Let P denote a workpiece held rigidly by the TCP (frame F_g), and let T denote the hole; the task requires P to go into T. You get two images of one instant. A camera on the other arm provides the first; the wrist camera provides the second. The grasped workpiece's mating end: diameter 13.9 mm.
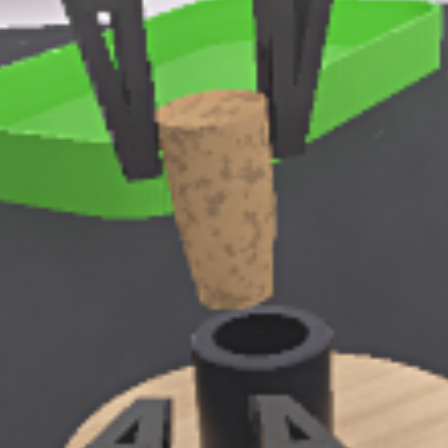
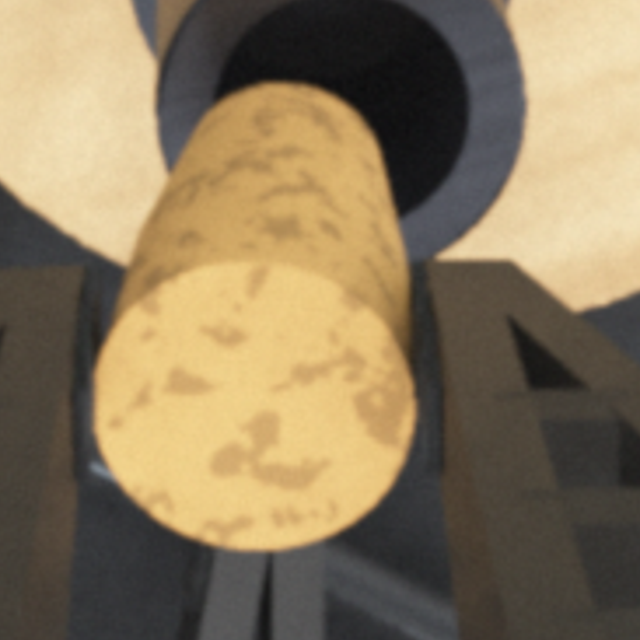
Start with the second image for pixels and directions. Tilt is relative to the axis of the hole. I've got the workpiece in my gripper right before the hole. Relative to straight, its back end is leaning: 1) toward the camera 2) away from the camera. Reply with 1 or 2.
2

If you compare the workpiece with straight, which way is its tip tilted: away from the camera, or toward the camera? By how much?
Toward the camera, 2 degrees

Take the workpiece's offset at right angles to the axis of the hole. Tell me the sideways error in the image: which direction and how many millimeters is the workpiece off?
Left, 3.6 mm

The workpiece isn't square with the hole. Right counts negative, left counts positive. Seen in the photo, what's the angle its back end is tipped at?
5°
